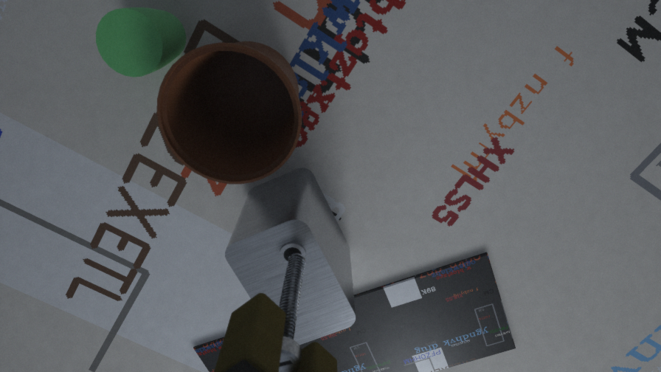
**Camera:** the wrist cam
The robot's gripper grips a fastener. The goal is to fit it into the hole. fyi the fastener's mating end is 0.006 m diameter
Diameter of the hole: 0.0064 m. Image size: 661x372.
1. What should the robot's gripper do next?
Swing the fastener's back end 2° right and 9° towards the camera, pivoting on its tip. Move the fastener 2 mm left and 2 mm away from the camera. Then guide it straight in.
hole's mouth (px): x=292, y=255
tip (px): x=296, y=259
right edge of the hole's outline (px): x=301, y=256
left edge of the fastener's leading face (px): x=288, y=258
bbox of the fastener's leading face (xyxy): [288, 252, 305, 265]
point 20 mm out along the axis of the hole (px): x=288, y=290
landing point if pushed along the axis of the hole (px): x=297, y=250
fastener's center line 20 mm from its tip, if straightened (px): x=292, y=296
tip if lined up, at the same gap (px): x=291, y=263
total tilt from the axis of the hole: 9°
